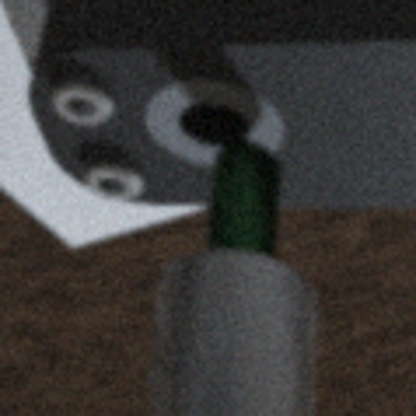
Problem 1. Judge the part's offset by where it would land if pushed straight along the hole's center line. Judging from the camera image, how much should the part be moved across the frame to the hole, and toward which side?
3.0 mm toward the left
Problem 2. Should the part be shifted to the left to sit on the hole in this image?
Yes
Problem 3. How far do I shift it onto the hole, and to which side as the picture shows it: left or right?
3.0 mm to the left
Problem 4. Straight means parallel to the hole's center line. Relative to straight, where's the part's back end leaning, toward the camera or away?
It's leaning away from the camera.
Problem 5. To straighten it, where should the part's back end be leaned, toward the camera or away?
It should be leaned toward the camera.
